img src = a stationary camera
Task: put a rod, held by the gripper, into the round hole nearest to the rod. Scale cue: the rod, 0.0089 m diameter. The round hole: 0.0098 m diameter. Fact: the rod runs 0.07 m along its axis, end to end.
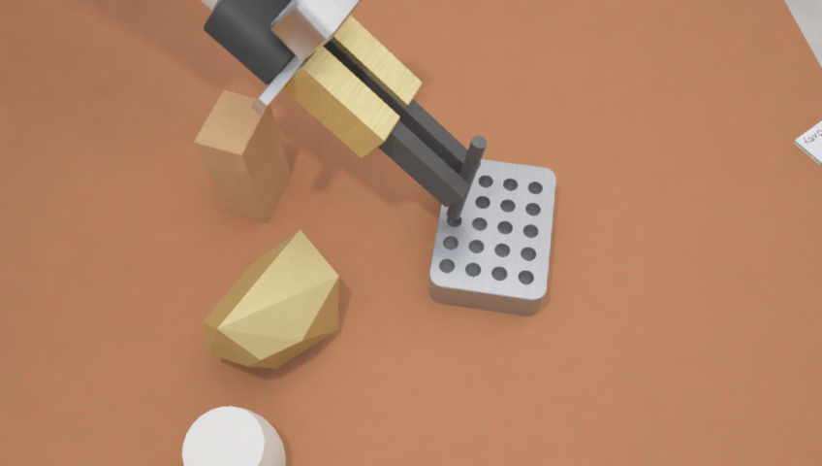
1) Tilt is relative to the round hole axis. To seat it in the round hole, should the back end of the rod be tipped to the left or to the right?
left
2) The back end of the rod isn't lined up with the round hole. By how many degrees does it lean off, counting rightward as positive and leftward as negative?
+9.3°
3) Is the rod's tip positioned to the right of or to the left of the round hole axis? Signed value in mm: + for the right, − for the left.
-1
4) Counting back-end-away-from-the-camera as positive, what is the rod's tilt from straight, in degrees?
5.5 degrees
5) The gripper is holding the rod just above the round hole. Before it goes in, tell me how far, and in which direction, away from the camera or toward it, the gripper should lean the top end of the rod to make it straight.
5.5 degrees, toward the camera
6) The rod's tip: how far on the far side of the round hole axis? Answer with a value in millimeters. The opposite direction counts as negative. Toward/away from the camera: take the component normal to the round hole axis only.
0
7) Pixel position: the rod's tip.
x=453, y=213
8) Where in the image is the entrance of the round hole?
x=454, y=220
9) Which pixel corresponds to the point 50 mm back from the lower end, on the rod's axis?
x=471, y=164
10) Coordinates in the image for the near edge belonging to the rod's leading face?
x=453, y=219
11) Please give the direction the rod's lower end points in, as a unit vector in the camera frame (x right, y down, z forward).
[-0.16, 0.54, 0.83]
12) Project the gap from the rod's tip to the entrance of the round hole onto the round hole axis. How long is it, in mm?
8 mm
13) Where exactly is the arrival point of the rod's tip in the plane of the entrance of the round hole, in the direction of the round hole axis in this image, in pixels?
x=452, y=220
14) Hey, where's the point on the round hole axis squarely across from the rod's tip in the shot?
x=454, y=214
